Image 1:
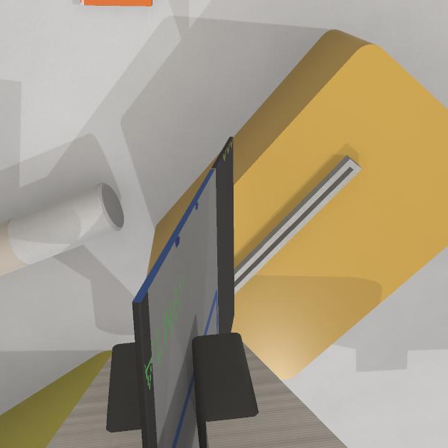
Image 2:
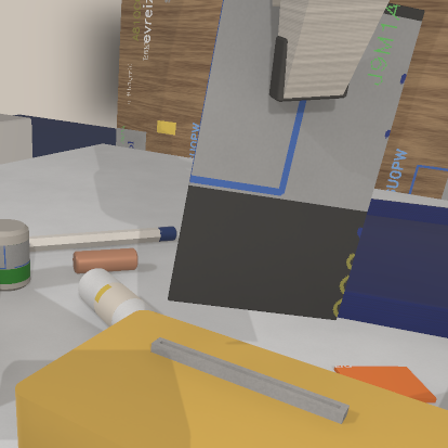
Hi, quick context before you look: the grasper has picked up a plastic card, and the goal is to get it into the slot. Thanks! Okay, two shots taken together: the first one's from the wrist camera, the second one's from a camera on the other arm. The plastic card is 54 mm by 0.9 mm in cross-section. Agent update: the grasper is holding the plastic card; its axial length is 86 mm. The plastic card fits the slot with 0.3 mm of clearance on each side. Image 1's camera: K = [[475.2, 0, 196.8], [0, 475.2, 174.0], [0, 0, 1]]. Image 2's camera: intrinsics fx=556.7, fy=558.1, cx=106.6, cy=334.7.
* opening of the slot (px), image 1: [287, 231]
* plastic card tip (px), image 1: [232, 229]
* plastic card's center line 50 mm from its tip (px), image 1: [203, 331]
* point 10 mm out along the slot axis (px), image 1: [293, 248]
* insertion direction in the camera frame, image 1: [0.01, -0.39, 0.92]
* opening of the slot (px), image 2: [242, 371]
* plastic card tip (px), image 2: [253, 310]
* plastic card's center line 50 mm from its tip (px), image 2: [294, 138]
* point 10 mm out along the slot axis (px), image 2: [247, 341]
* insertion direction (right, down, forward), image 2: [-0.03, 0.88, 0.48]
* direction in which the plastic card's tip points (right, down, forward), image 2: [-0.14, 0.94, 0.31]
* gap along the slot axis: 10.6 mm
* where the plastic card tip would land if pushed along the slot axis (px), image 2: [248, 340]
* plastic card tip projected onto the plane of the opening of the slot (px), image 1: [230, 212]

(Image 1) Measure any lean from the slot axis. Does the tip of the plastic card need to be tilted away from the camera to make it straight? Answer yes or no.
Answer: no

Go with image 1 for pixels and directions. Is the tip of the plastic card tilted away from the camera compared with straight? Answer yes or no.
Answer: yes

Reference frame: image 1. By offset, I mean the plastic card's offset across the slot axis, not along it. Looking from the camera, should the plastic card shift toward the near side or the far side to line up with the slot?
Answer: Far side

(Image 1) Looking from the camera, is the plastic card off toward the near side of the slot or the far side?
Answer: Near side

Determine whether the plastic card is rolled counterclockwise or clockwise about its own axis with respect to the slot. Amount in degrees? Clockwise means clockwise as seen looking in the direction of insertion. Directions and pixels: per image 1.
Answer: counterclockwise, 41 degrees

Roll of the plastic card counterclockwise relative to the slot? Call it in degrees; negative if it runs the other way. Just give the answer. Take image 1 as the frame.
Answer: 41

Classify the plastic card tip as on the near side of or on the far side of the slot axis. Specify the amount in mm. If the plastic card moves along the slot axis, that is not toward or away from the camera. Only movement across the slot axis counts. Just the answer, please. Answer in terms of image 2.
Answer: far side, 19.2 mm

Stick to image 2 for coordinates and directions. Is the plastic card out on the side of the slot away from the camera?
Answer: Yes

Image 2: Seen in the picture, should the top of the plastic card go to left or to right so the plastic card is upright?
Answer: left

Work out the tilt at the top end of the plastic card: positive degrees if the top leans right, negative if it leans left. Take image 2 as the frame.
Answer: +3°

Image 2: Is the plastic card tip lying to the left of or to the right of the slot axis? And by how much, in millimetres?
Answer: 0.0 mm
